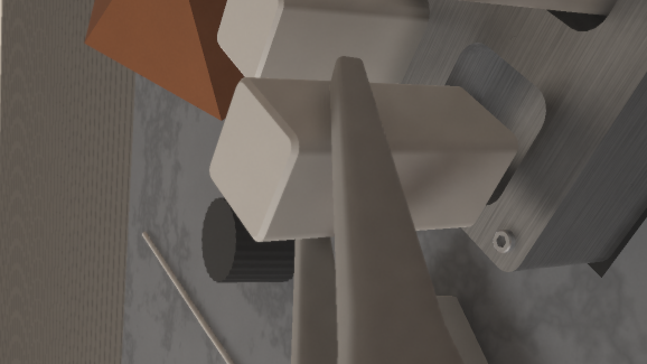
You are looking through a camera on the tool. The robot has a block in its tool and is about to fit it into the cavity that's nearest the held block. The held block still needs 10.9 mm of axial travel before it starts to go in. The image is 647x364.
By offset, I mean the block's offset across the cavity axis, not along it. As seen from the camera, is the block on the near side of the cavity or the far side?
near
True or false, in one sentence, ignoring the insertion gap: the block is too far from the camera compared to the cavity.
False, it is not too far from the camera.
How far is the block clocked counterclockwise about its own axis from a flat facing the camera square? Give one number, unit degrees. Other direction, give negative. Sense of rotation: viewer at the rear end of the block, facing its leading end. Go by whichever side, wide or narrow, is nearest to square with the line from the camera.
-35
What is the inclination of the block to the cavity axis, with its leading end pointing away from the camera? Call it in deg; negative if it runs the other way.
1
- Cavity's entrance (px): (479, 124)
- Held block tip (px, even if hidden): (465, 156)
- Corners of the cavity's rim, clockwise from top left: (470, 32), (556, 103), (488, 216), (416, 142)
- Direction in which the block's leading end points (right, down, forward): [0.86, -0.09, 0.50]
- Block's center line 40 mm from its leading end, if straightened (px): (287, 160)
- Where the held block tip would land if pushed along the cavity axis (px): (506, 156)
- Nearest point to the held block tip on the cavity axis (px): (438, 124)
